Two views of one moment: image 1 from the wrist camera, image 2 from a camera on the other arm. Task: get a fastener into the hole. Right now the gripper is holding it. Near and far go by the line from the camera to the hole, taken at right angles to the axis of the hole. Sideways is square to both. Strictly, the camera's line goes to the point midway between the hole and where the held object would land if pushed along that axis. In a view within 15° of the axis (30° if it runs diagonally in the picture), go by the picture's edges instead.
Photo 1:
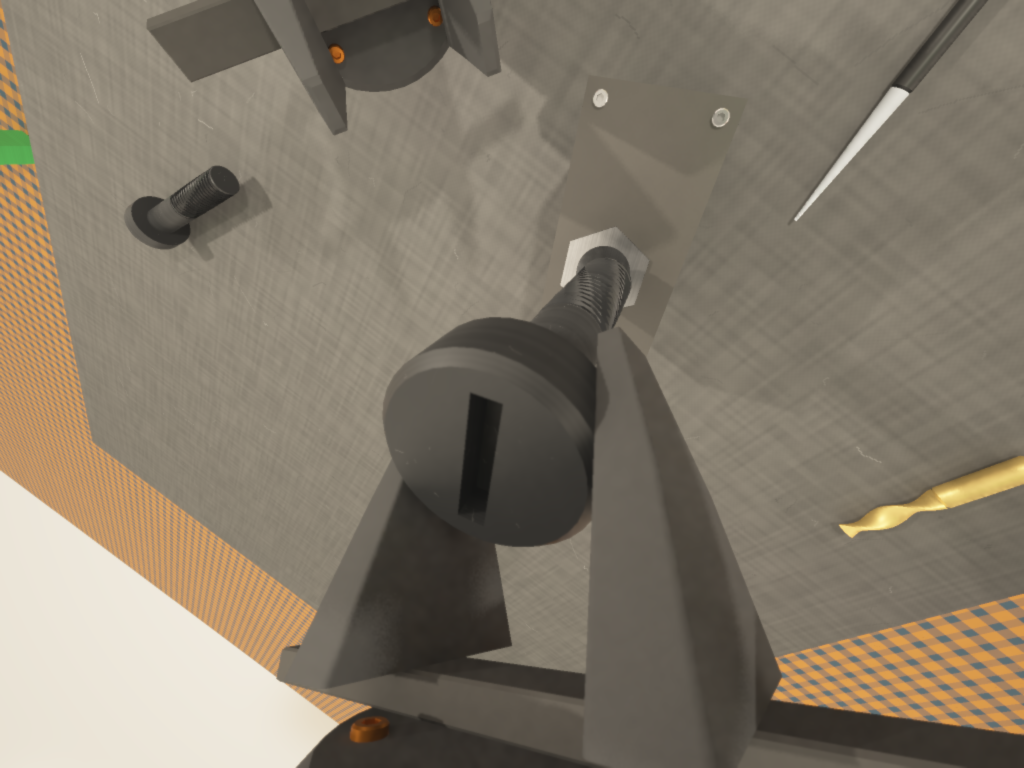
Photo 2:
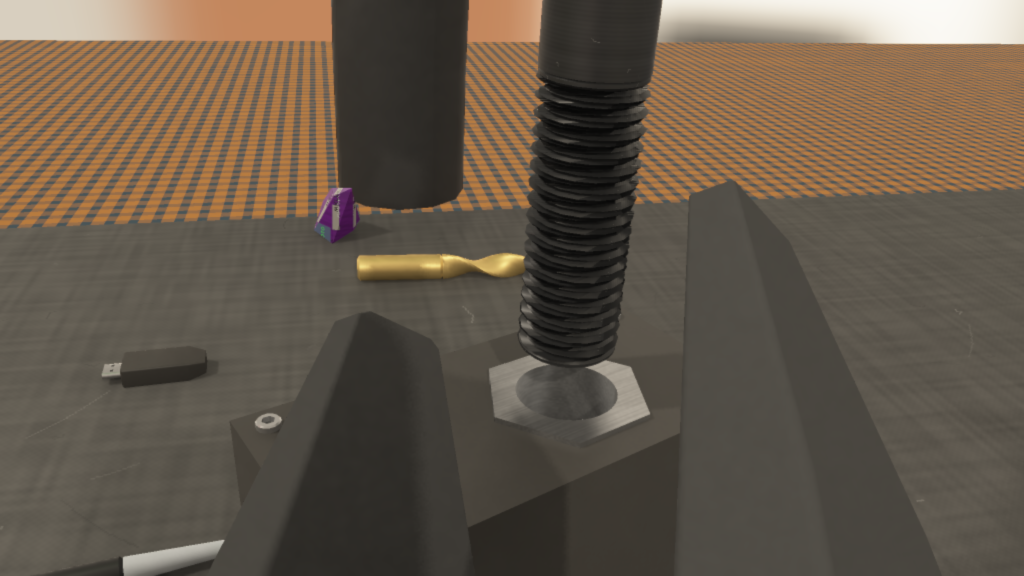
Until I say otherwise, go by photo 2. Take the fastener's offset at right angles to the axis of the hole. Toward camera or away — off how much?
2.4 mm away from the camera.
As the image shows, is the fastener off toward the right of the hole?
No
